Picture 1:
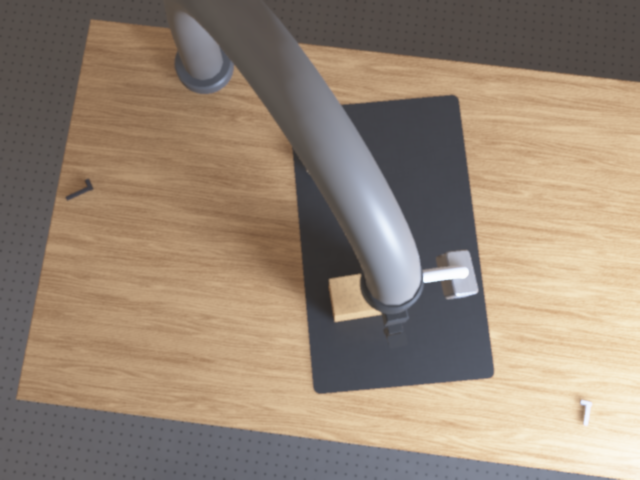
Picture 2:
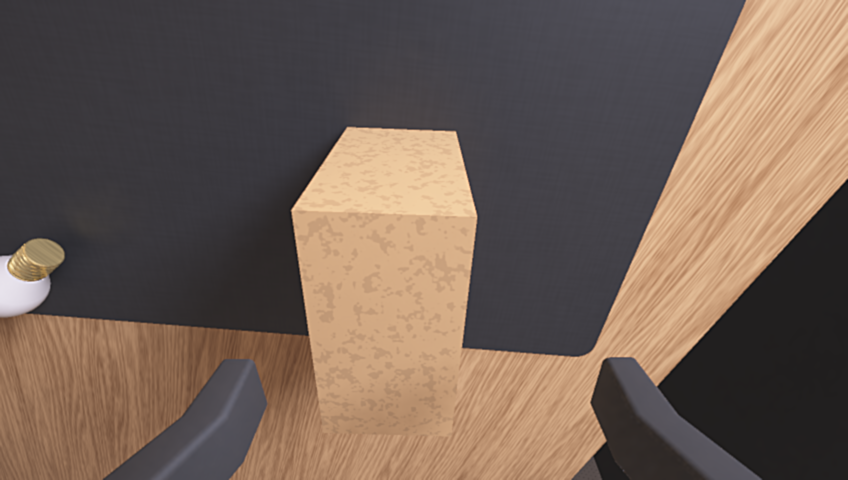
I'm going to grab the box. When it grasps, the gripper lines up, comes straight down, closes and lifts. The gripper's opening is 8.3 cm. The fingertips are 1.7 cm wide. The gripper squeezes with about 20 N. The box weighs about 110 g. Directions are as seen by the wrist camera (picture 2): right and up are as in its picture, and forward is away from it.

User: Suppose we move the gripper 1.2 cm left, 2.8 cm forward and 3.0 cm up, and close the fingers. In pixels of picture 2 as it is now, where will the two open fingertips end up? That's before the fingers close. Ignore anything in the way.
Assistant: (258, 257) and (519, 256)

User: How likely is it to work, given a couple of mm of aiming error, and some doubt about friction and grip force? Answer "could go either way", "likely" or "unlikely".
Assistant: likely

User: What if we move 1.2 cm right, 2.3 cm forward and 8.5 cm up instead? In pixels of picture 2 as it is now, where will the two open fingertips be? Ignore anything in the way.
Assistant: (332, 79) and (603, 76)

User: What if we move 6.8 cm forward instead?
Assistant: (327, 325) and (525, 324)

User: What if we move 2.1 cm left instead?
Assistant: (175, 383) and (509, 382)

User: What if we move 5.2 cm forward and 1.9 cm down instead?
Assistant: (316, 384) and (535, 383)
